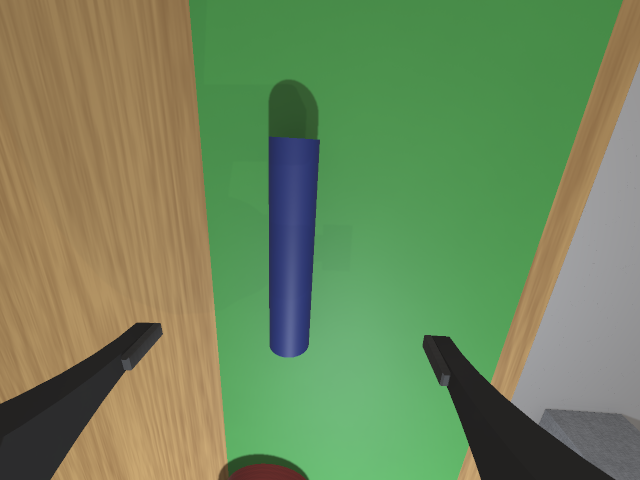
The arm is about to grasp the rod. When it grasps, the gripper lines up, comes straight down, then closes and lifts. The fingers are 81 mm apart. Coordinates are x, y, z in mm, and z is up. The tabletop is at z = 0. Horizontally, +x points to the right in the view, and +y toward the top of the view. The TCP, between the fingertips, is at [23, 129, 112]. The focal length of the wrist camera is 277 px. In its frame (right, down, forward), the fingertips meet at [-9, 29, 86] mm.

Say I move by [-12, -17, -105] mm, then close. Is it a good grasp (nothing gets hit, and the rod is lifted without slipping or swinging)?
Yes.

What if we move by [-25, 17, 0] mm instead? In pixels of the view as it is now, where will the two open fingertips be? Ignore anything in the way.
[69, 278] and [342, 289]

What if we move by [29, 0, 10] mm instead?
[242, 354] and [542, 368]

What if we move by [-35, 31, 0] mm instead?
[20, 232] and [308, 243]

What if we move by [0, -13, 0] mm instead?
[170, 360] and [417, 372]

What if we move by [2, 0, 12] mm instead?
[142, 357] and [443, 371]

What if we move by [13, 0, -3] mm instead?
[208, 322] and [461, 334]

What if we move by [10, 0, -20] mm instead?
[219, 294] and [433, 304]

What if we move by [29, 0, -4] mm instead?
[255, 323] and [511, 334]
